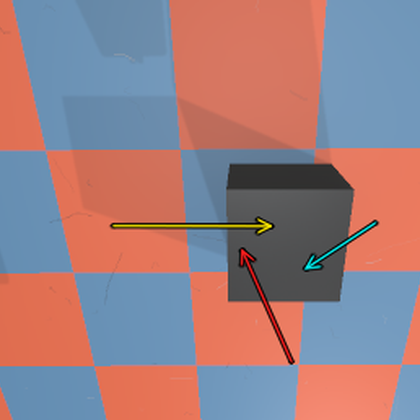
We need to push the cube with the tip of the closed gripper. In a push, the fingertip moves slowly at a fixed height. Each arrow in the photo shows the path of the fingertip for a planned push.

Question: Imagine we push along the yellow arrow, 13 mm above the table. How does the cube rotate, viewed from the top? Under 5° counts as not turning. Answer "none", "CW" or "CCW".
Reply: none

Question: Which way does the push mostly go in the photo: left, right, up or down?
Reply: right

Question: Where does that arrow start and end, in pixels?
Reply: From [112, 225] to [270, 226]
